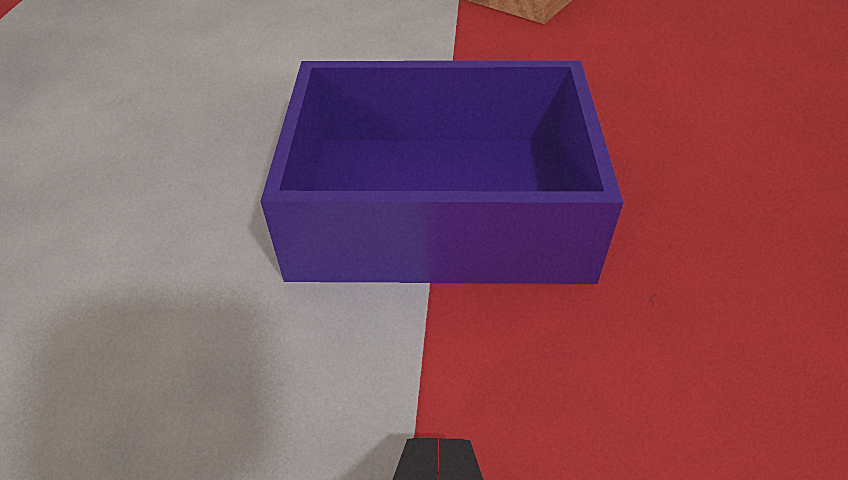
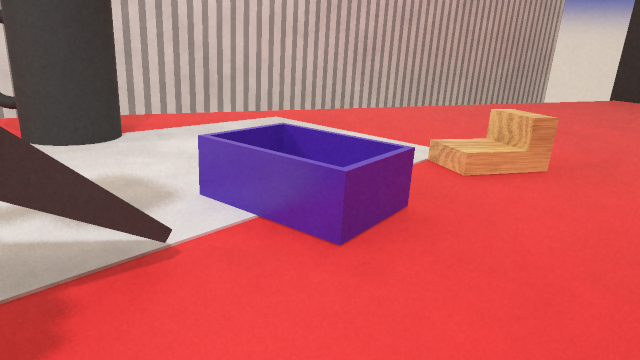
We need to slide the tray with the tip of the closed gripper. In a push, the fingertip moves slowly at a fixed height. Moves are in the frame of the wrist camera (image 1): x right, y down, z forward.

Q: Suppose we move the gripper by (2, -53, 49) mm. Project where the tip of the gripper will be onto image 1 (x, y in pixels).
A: (442, 215)

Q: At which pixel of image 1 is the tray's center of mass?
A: (440, 175)

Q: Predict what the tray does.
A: It slides along with almost no turn.

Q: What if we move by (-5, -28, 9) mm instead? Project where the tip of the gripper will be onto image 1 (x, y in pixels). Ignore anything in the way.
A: (416, 314)

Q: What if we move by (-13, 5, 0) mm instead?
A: (377, 469)

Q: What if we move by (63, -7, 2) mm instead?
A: (725, 412)
